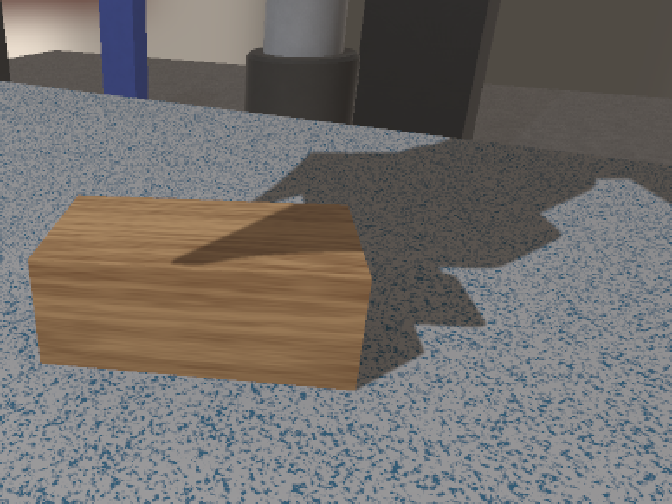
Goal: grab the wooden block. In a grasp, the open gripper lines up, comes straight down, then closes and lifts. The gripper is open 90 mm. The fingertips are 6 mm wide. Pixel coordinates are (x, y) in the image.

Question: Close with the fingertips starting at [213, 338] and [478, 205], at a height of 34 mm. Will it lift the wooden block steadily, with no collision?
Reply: No.
